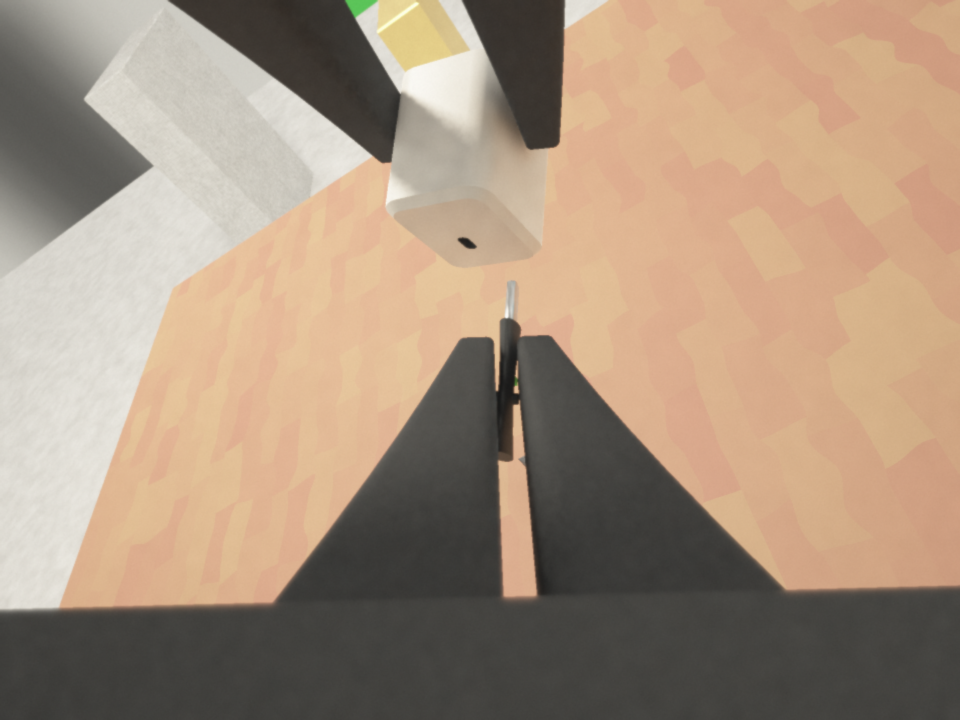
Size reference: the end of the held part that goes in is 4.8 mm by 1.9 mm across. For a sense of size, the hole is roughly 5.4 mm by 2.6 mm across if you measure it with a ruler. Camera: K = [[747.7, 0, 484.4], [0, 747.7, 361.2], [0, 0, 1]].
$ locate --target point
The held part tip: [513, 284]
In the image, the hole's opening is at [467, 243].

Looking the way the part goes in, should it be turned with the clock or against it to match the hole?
Against it
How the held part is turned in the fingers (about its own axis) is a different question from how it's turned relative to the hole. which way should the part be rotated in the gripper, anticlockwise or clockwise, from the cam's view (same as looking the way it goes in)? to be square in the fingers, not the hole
clockwise
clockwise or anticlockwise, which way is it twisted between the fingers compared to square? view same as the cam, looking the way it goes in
anticlockwise
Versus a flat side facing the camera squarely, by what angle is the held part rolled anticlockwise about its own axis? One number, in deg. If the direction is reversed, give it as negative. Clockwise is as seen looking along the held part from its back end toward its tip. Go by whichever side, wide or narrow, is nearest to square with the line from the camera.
11
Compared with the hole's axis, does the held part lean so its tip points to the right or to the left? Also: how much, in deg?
Left, 1°
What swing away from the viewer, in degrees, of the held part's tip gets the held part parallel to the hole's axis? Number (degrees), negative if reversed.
0
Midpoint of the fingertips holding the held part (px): [506, 362]
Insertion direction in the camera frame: [0.08, -0.95, 0.29]
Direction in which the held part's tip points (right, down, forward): [0.07, -0.95, 0.30]
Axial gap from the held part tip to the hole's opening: 9 mm
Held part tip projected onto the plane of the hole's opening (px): [516, 243]
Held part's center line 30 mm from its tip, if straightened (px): [501, 436]
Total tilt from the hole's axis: 1°
